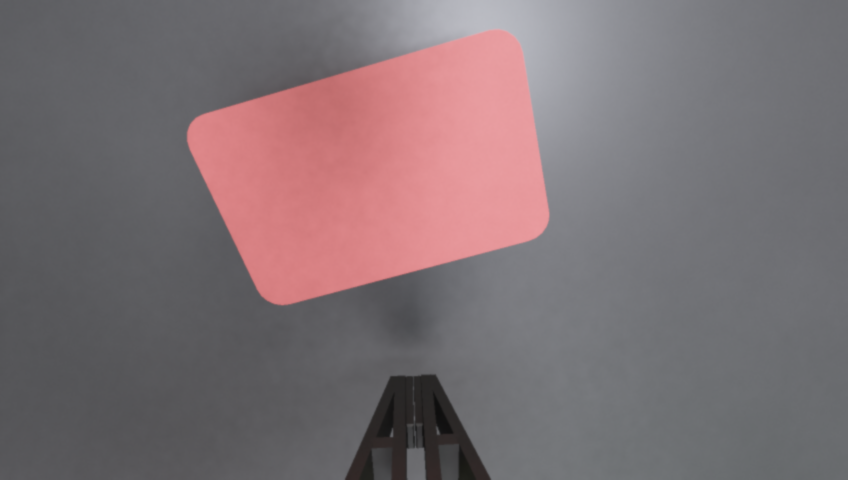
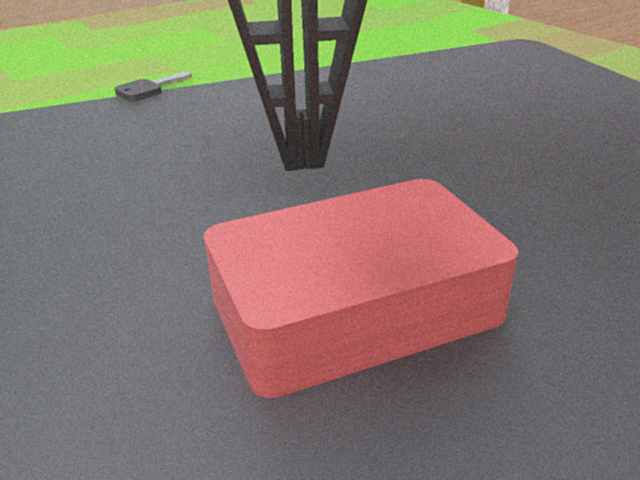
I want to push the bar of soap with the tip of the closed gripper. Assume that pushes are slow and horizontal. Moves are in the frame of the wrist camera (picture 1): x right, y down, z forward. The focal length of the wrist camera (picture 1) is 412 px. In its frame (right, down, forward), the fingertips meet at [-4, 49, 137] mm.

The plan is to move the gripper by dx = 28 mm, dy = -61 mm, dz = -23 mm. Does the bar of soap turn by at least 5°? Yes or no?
Yes

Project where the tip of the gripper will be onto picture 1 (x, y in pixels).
[511, 196]

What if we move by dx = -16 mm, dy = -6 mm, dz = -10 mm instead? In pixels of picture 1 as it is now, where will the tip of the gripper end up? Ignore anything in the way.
[360, 377]

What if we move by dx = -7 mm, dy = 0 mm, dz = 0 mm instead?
[391, 386]
